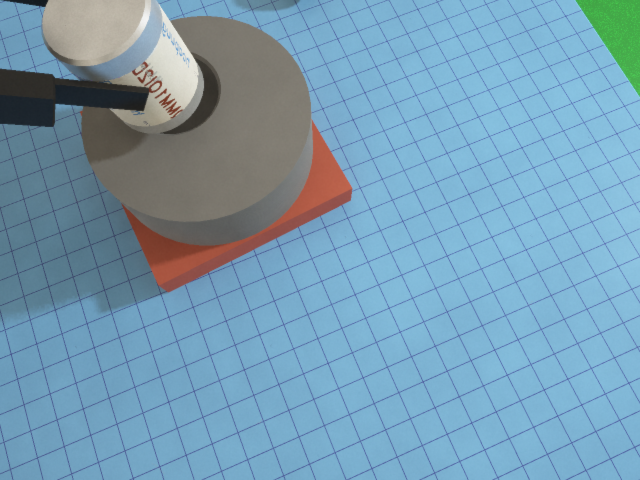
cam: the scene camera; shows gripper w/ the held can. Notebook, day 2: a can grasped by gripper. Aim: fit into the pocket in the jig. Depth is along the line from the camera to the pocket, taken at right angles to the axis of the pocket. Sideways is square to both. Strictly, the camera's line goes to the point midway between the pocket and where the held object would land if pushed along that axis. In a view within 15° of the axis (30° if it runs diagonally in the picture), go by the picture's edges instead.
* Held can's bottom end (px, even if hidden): [160, 92]
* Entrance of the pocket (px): [172, 91]
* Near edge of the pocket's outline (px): [191, 127]
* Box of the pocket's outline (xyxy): [127, 52, 217, 132]
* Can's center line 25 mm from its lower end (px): [141, 69]
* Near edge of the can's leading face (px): [177, 125]
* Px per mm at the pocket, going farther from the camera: 1.4
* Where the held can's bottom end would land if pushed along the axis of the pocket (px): [166, 103]
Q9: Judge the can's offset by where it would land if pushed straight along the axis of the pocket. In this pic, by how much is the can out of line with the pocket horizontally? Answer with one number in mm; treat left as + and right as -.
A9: +7.0 mm
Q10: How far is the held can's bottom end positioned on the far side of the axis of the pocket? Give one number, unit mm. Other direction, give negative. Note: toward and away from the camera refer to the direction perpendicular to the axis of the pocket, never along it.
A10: -6.1
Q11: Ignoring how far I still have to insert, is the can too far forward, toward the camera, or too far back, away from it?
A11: It's too far forward.
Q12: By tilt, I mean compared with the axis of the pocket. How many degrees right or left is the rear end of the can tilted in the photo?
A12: 8° left.
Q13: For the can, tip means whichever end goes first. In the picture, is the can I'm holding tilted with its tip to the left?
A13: No
